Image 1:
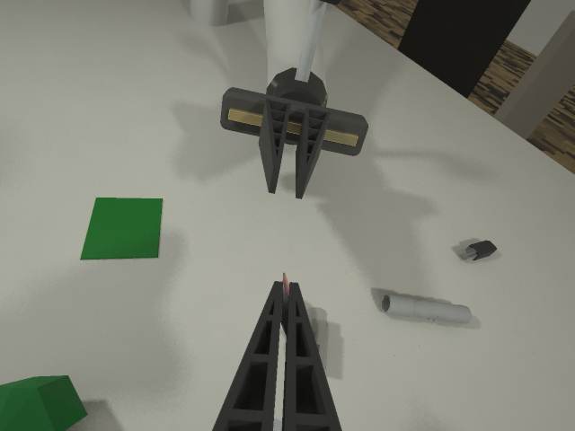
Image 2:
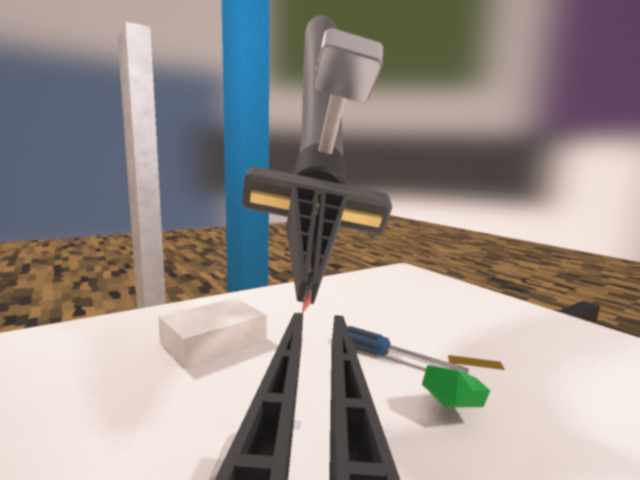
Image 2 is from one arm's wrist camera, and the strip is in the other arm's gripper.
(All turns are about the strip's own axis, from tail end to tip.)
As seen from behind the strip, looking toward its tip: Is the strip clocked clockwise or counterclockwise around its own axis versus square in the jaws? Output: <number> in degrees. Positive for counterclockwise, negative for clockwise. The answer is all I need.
+20
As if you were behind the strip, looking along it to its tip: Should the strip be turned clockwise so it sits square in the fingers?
Yes
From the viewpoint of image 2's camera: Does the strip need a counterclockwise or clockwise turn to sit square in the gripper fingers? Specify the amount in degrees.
Counterclockwise, 20 degrees
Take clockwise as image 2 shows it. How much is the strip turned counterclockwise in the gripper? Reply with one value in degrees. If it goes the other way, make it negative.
-20
